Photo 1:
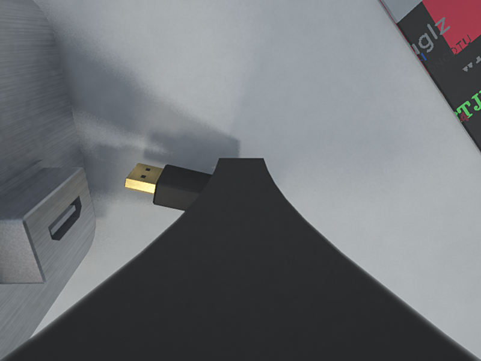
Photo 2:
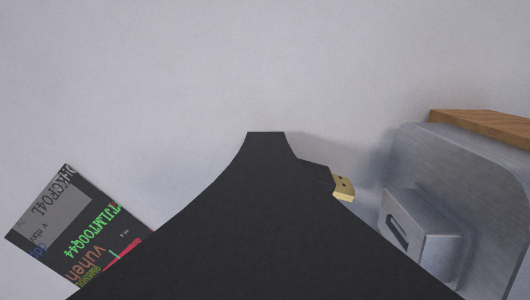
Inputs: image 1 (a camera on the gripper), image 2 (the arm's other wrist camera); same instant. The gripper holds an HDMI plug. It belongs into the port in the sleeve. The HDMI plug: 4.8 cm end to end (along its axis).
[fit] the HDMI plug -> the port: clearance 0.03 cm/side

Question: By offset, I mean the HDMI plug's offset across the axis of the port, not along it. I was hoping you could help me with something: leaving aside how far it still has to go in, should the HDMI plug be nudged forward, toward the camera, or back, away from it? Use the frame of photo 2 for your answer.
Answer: forward
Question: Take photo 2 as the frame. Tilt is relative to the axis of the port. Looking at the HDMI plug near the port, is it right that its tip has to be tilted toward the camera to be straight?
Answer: Yes
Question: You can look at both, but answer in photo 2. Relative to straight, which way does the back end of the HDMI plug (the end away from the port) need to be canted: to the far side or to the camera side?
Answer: Far side
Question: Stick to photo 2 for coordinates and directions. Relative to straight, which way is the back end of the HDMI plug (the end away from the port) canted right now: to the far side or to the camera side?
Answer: Camera side
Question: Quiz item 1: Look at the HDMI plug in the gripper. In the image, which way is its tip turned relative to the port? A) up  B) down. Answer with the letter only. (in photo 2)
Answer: B
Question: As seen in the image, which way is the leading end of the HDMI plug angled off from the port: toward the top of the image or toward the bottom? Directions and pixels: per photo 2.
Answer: bottom
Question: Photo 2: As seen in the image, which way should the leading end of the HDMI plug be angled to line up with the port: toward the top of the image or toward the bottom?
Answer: top
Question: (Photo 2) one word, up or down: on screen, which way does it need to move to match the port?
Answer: down
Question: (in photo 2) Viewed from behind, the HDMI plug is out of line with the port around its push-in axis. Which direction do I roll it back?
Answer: Counterclockwise
